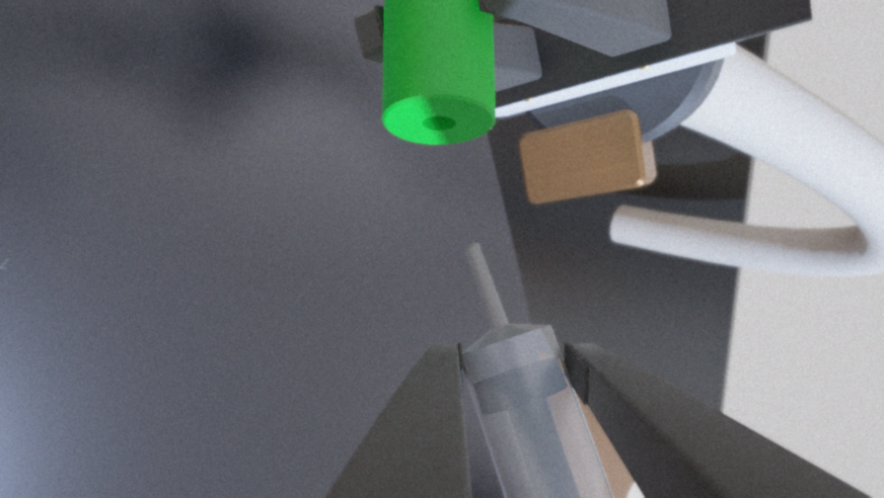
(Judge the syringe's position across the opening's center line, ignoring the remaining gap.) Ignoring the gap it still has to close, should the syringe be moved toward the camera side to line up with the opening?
Yes

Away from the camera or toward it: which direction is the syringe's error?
Away from the camera.

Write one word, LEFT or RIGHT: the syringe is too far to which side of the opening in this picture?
RIGHT

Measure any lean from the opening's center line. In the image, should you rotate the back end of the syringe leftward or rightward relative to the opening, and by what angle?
Leftward, 18°

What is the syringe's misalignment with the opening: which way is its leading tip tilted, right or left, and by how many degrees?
Left, 18 degrees

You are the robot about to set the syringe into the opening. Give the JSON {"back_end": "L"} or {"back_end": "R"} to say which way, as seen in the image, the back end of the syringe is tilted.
{"back_end": "R"}
